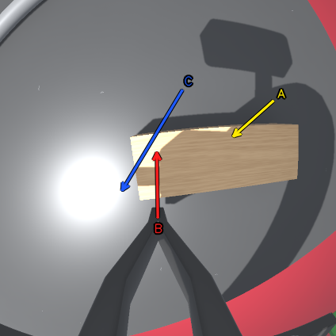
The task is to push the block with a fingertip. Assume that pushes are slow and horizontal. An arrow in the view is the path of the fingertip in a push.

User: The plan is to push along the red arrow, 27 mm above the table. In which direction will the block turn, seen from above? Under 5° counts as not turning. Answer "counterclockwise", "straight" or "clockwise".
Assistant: clockwise
